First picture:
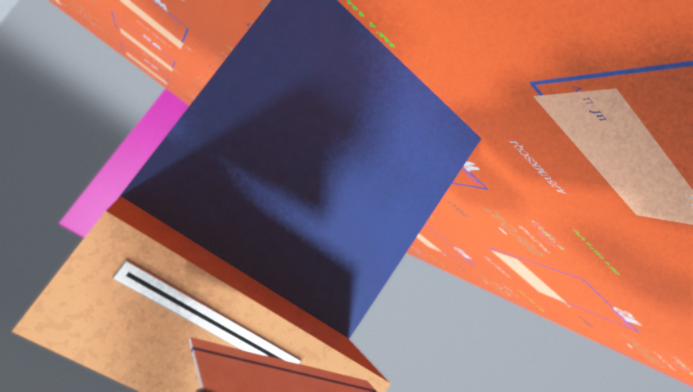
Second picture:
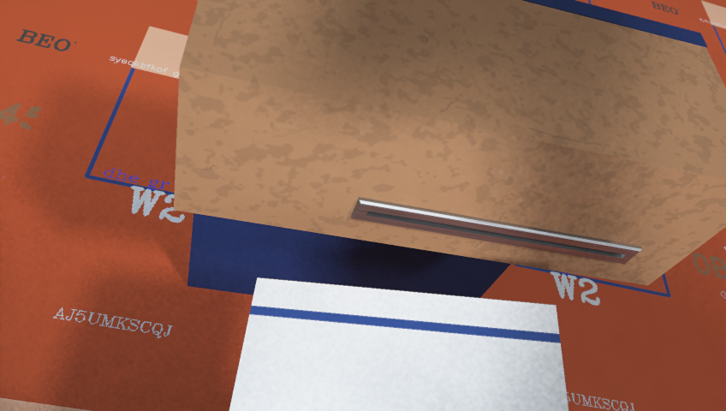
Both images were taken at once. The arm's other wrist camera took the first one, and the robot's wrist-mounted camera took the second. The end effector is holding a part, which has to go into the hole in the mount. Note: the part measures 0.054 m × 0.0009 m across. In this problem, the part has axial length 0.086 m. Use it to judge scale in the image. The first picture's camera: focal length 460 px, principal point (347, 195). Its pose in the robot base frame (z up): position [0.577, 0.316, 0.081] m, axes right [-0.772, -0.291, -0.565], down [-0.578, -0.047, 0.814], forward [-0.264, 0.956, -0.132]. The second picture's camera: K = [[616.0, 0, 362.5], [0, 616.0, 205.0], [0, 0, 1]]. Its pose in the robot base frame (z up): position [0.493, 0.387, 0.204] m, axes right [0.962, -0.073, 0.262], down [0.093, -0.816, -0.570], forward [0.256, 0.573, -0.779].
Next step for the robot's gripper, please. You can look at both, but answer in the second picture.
Swing the part's tail end 4° to the right, pivoting on its tip. Roll it 13° clockwise, as seen from its tail end. Move the part 19 mm to the right and 4 mm further from the camera. Then guide it straight in.
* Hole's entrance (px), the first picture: (214, 323)
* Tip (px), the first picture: (286, 361)
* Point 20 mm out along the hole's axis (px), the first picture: (222, 352)
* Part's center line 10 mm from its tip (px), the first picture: (297, 380)
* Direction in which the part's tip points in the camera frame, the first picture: [-0.41, -0.13, 0.90]
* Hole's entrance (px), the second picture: (501, 235)
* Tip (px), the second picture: (405, 291)
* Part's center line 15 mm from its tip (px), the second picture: (402, 371)
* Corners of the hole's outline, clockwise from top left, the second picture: (373, 211), (621, 254), (617, 257), (371, 215)
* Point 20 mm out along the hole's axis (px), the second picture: (515, 330)
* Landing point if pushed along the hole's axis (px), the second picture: (403, 230)
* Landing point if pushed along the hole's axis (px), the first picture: (275, 342)
